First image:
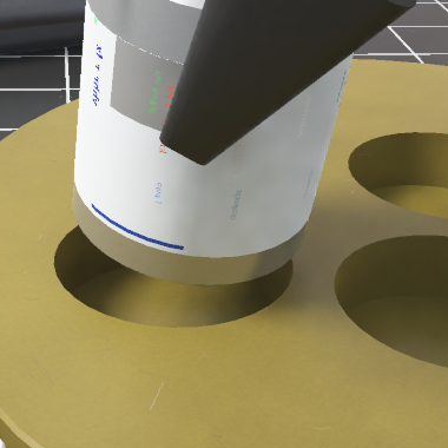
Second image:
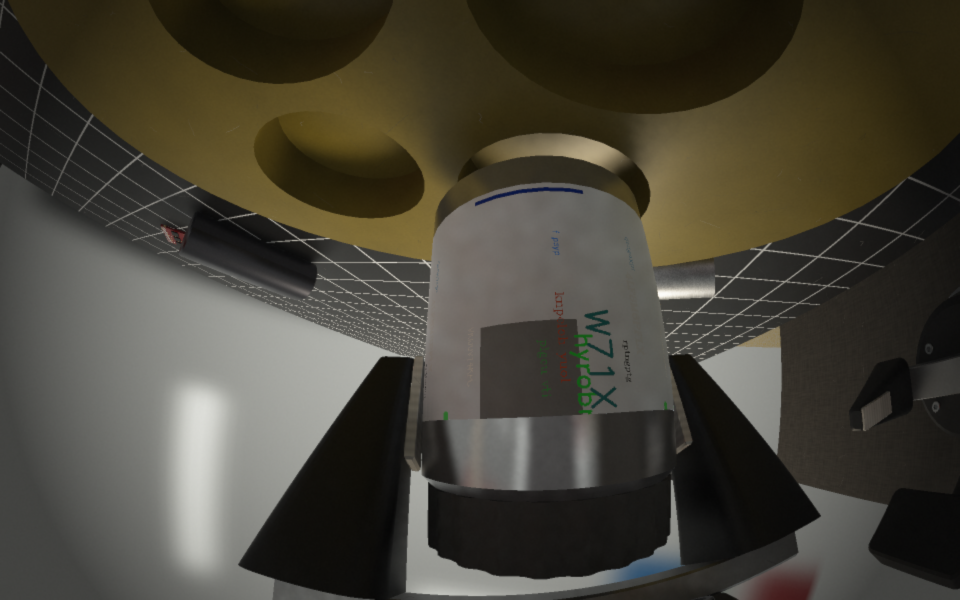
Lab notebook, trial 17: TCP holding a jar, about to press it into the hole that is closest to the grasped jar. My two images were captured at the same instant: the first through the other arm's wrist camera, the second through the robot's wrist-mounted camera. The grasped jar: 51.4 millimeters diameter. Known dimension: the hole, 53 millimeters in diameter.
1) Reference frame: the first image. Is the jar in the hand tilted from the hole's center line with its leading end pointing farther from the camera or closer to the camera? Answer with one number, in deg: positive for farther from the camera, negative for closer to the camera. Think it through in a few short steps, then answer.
If it were straight, the jar would be seen about 62° from end-on
It's seen about 54° from end-on
Its back end leans 62 - 54 = 8° closer to the camera, so its leading end points farther from the camera
Final answer: 8
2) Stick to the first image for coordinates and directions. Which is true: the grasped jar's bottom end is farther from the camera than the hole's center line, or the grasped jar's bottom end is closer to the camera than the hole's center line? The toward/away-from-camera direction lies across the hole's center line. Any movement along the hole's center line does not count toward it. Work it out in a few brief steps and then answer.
The first image: leading end at (188, 215), hole at (173, 258)
The second image: leading end at (536, 221), hole at (553, 200)
Let g be the gap along the axis, d the offset away from the first image's camera, and s the offset to the right in the first image
s ≈ 2.9 mm
In the first image it looks 9.7 mm out along the axis: 0.86 g + 0.52 d = 9.7
In the second image it looks -3.9 mm across the axis (right is positive): -1.0 d + 0.04 s = -3.9
Solving: g = 8.9 mm, d = 4.0 mm
Final answer: farther
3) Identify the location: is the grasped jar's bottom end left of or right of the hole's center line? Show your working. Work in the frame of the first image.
Leading end at (188, 215), hole at (173, 258)
Gap along the axis ≈ 8.9 mm
Pushed straight in, it lands at (186, 250)
Its miss has a component of 12.8 px right
Scale that way ≈ 4.47 px/mm
Offset = 12.8 / 4.47 = 2.9 mm
Final answer: right
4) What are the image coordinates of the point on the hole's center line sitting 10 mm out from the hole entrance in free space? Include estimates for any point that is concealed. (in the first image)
(175, 219)
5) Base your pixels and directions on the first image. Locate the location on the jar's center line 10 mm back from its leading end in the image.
(194, 178)
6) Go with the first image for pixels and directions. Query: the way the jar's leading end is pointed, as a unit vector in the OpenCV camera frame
[-0.12, 0.75, 0.65]
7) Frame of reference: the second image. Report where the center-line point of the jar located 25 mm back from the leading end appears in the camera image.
(543, 314)
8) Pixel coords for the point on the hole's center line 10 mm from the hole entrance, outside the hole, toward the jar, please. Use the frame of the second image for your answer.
(551, 232)
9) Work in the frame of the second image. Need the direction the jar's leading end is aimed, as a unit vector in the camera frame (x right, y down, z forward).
[0.01, -0.93, 0.38]
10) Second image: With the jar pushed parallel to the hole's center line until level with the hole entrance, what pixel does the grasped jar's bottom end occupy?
(538, 193)
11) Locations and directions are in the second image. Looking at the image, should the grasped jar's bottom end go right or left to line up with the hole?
right
